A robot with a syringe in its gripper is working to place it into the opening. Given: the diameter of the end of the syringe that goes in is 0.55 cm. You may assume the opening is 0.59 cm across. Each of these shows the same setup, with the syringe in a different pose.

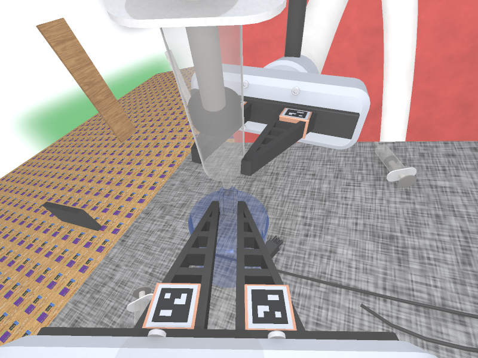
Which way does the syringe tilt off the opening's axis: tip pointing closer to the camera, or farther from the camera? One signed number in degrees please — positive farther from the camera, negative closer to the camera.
17

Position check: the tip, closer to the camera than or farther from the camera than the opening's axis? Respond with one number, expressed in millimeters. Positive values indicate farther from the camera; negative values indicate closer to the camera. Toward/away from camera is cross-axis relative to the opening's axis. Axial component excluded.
2
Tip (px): [227, 185]

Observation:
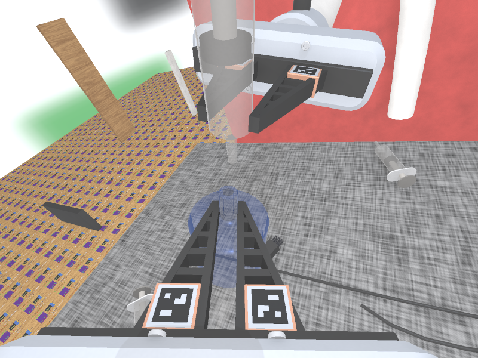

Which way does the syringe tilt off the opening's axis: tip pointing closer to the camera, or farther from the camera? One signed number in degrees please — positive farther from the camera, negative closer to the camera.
5

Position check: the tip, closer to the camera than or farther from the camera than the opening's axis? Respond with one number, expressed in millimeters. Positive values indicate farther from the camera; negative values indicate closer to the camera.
6
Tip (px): [232, 161]

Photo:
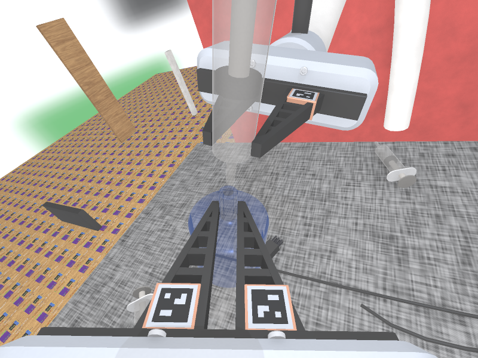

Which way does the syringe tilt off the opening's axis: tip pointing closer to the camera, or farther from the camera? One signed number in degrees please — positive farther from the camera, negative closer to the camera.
2

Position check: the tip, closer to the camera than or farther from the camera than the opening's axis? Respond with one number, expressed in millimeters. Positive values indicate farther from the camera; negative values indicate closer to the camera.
3
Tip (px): [230, 181]

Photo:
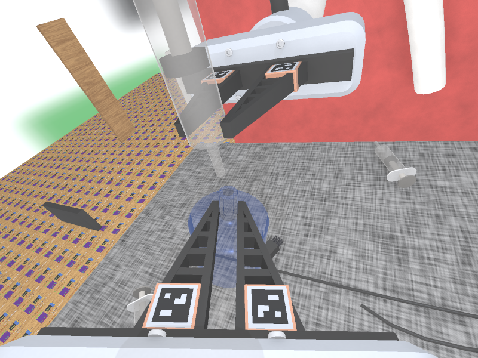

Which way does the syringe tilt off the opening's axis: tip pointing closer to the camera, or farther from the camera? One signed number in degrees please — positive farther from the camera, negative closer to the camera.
-6

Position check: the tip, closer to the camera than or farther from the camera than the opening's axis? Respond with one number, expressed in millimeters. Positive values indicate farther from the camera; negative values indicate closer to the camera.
2
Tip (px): [221, 174]
